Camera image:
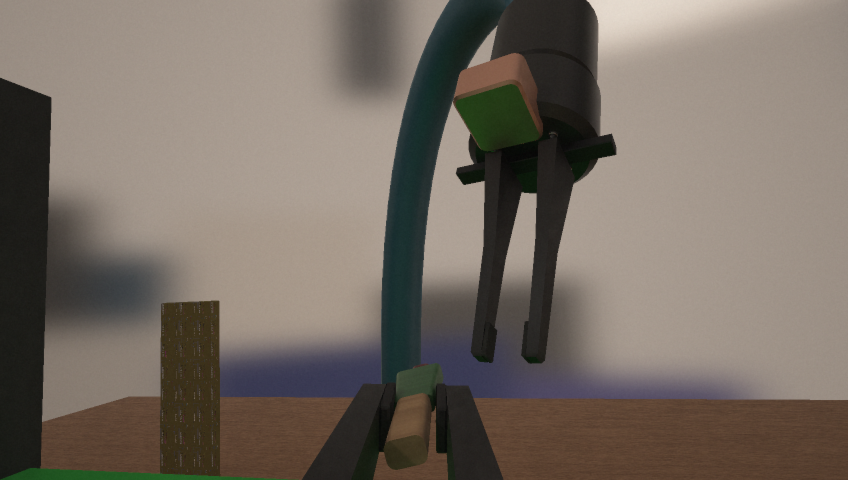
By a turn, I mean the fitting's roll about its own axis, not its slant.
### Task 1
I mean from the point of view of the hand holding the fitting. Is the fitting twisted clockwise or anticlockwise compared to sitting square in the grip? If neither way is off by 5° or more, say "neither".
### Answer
Anticlockwise
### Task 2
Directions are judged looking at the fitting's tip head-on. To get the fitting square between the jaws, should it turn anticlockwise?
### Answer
Yes
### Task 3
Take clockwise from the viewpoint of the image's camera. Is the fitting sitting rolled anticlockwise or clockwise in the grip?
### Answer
Anticlockwise
